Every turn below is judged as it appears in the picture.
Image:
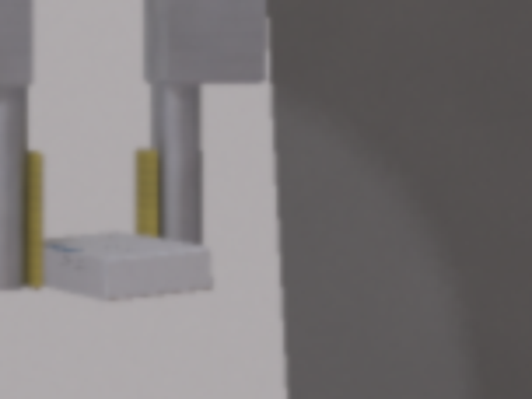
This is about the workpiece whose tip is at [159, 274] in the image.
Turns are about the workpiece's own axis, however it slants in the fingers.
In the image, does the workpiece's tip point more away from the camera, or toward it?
toward
